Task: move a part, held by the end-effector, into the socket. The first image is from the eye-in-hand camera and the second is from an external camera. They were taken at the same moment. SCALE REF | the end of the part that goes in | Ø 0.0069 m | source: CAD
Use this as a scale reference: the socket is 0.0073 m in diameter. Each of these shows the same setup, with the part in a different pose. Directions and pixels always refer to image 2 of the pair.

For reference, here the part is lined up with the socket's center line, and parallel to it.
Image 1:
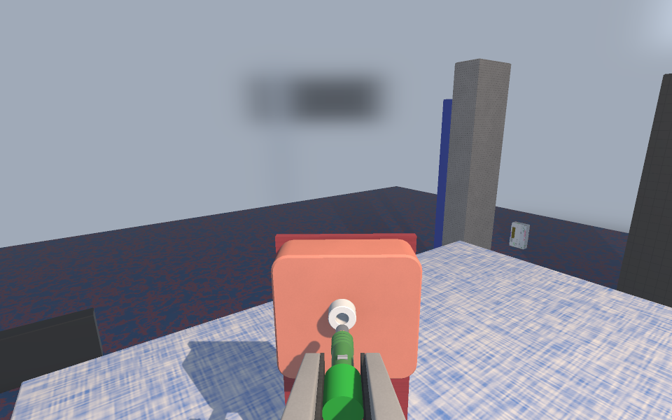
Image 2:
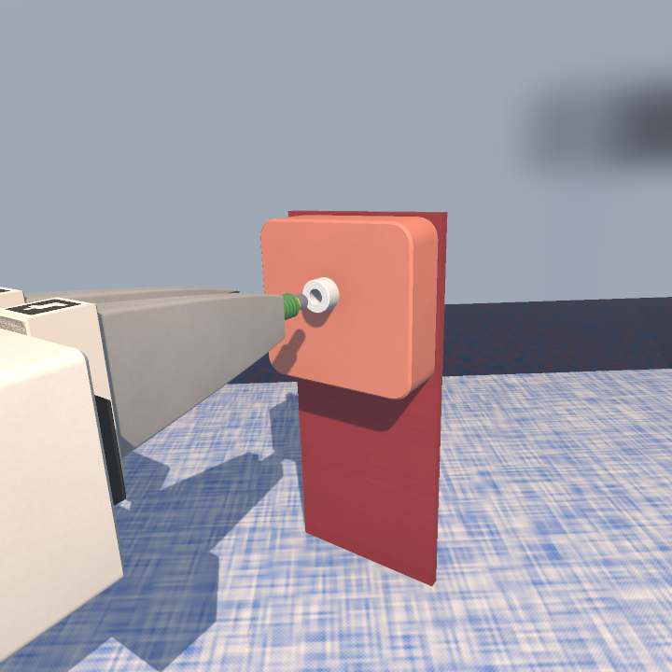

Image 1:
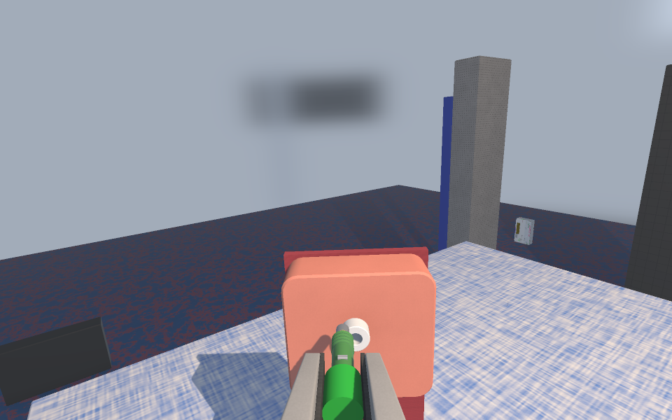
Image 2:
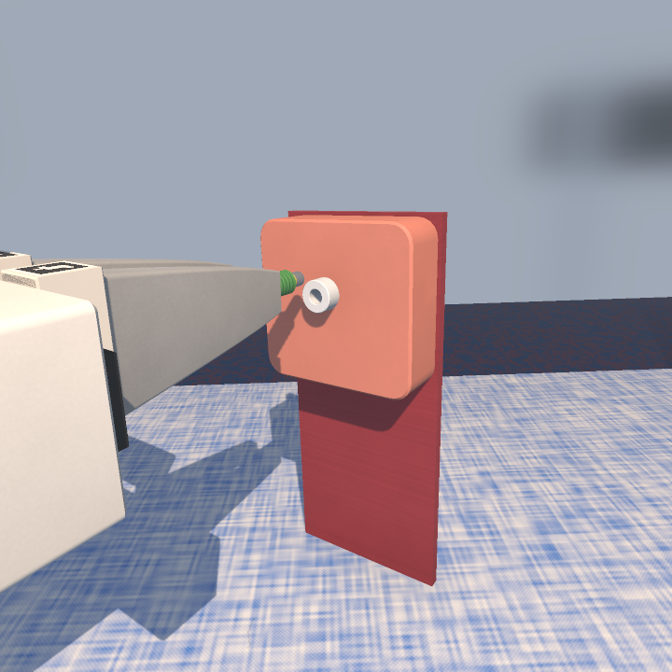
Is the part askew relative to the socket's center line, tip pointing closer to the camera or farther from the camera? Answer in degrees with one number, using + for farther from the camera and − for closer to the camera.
0
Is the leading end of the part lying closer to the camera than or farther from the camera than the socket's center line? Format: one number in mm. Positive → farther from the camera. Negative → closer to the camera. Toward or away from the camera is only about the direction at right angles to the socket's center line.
4
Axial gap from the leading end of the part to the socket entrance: 3 mm

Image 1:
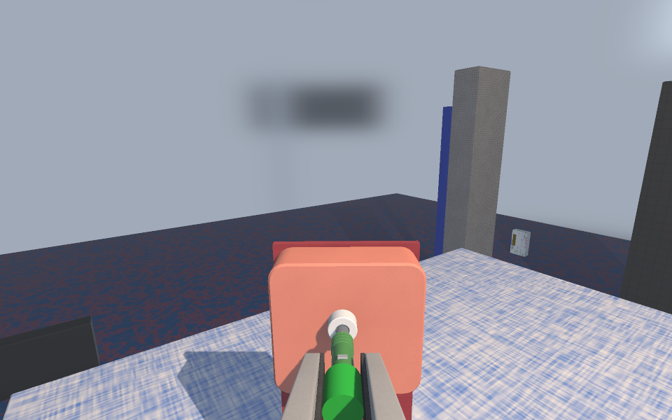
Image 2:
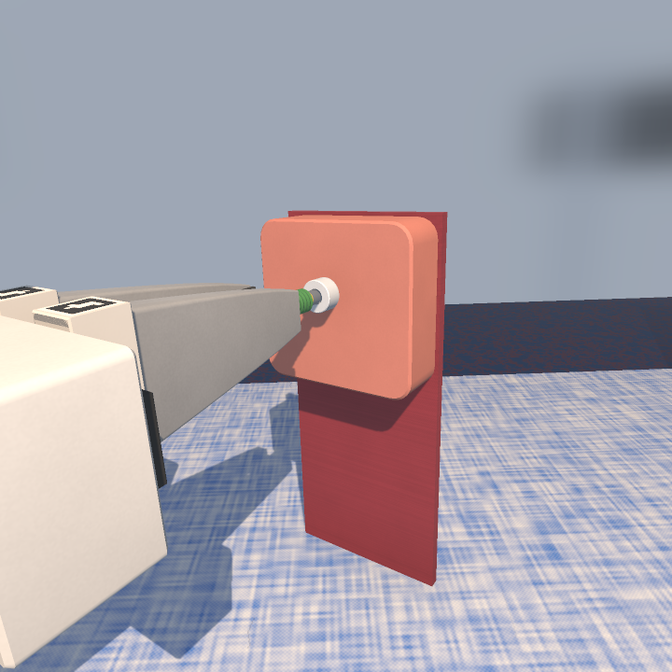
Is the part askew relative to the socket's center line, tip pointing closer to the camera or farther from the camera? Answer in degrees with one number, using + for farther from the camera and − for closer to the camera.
0
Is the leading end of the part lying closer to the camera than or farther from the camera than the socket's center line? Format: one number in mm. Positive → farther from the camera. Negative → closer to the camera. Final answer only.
0
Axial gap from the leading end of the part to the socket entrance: 0 mm

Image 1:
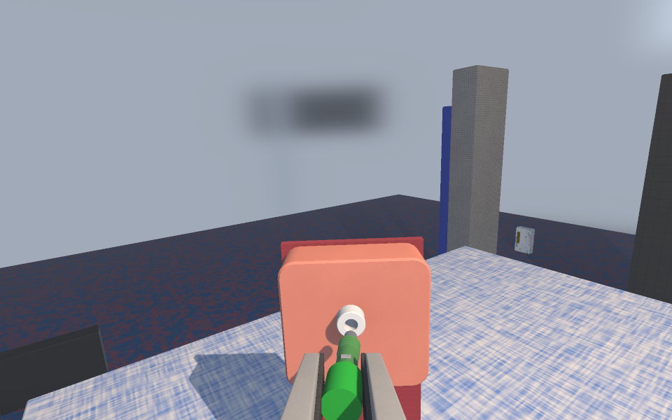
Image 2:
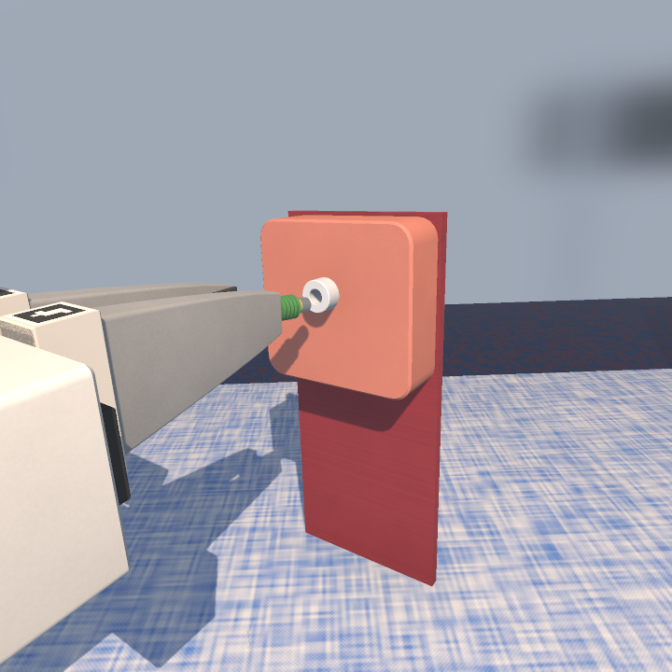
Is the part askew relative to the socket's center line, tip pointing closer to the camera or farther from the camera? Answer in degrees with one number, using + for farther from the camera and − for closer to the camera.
-3
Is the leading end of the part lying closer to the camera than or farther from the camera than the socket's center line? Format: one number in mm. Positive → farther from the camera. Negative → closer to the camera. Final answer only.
1
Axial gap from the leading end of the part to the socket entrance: 7 mm

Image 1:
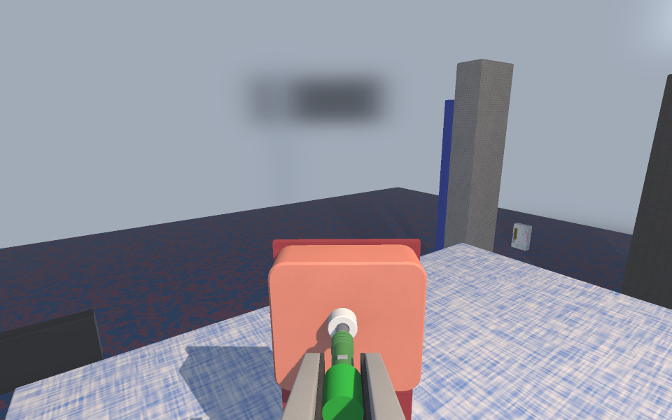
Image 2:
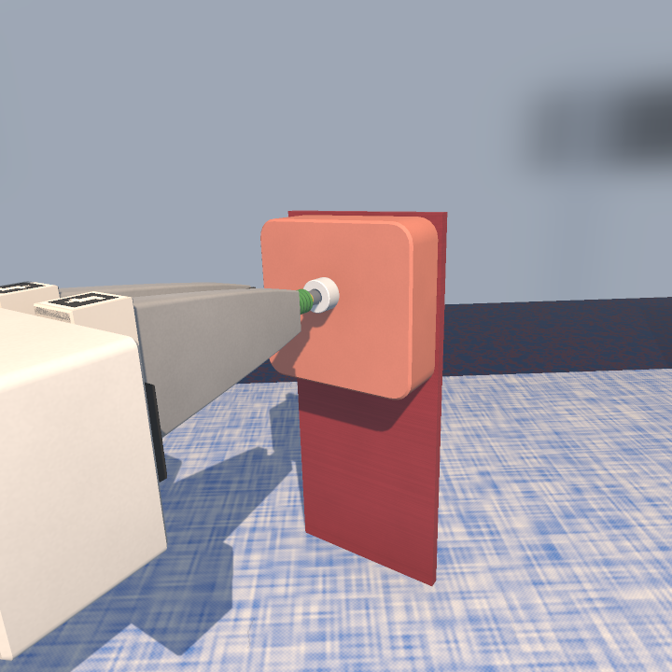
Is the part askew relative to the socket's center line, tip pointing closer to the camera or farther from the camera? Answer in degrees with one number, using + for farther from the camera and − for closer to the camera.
0
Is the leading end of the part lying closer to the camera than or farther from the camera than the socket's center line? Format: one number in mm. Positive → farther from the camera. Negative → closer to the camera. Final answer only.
0
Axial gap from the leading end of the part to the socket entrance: 0 mm

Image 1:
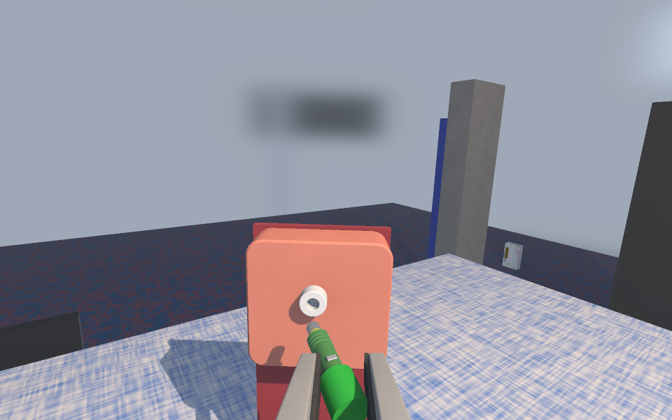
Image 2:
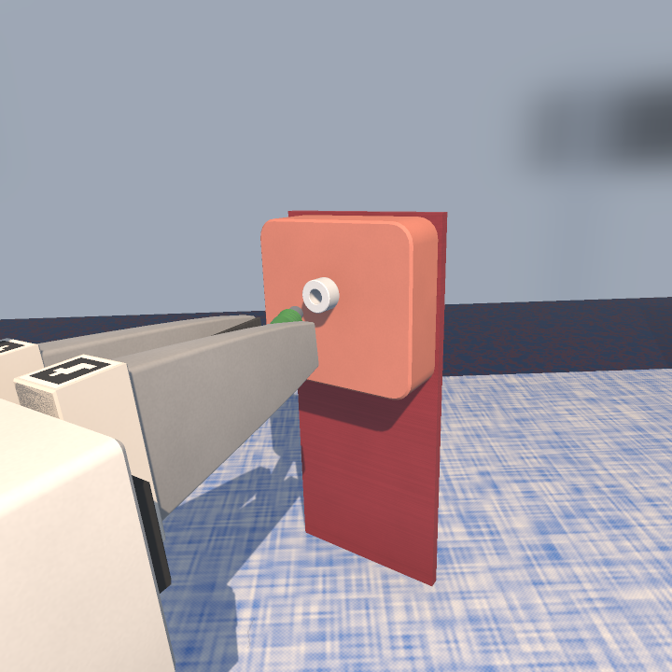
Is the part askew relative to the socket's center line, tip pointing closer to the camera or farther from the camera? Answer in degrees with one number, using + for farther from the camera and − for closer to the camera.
18
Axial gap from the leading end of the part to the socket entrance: 16 mm
